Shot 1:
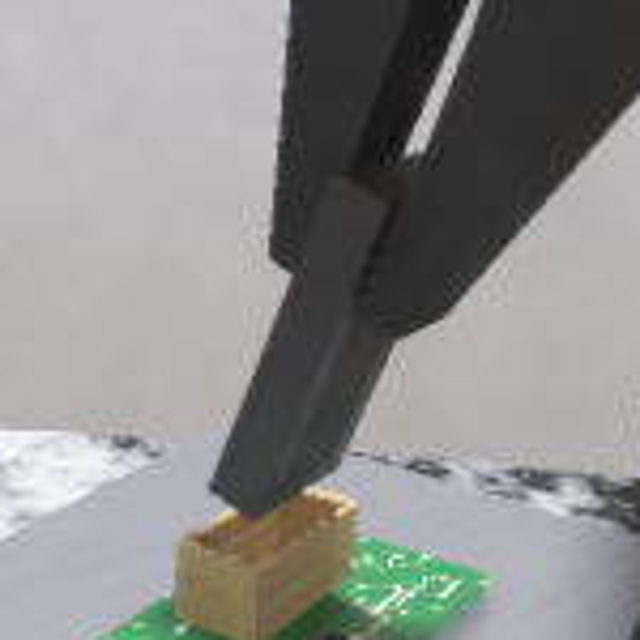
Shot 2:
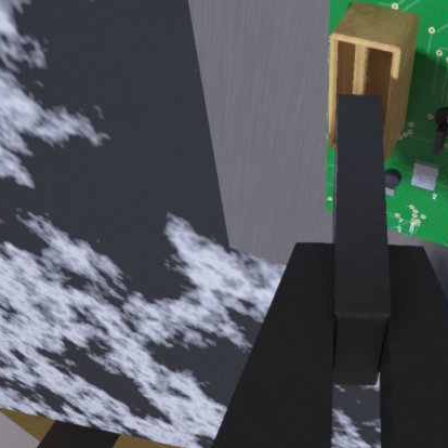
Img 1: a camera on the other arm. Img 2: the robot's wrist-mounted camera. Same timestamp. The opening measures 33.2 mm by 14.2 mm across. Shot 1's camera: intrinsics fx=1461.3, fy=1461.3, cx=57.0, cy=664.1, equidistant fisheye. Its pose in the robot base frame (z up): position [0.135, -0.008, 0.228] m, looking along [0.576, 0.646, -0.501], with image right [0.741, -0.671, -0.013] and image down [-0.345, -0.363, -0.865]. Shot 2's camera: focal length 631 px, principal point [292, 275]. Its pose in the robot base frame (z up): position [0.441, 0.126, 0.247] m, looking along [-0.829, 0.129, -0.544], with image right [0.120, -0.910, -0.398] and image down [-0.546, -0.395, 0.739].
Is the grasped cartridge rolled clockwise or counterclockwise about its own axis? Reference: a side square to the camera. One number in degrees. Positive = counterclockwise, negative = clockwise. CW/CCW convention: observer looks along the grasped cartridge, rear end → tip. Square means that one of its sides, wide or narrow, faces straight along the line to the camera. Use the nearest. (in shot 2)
-4.1
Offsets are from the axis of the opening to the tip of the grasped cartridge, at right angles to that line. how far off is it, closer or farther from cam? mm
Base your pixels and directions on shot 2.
farther, 3 mm
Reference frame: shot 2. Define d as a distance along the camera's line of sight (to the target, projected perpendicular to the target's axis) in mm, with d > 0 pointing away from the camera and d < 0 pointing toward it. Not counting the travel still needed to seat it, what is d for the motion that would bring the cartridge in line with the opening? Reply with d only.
-3
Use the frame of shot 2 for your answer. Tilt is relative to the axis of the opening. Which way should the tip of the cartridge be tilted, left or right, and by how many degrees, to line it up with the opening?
Right, 19.6 degrees
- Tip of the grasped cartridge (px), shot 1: [273, 482]
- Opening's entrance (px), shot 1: [270, 519]
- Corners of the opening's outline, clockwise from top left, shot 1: [189, 539], [282, 482], [346, 501], [256, 560]
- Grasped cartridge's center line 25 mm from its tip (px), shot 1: [321, 370]
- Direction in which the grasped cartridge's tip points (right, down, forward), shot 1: [-0.25, 0.70, 0.67]
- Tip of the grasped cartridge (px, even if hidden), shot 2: [355, 138]
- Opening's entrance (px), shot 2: [360, 103]
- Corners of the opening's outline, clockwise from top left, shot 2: [336, 42], [392, 54], [380, 157], [333, 144]
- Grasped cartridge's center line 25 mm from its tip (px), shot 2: [356, 210]
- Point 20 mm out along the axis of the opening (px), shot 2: [332, 151]
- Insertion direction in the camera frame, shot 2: [0.40, -0.74, 0.54]
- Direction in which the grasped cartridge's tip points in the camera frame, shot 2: [0.05, -0.81, 0.58]
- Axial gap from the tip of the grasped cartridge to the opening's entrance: 9 mm
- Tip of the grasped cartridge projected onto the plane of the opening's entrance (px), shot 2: [367, 116]
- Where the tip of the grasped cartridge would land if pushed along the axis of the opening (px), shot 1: [270, 529]
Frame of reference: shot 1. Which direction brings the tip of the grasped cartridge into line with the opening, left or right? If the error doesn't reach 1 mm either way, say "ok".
ok
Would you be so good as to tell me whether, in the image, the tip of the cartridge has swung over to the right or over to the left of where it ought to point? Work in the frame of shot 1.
It has swung 17.0° over to the left.
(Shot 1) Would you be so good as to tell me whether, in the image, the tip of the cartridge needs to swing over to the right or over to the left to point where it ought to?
It needs to swing 17.0° over to the right.
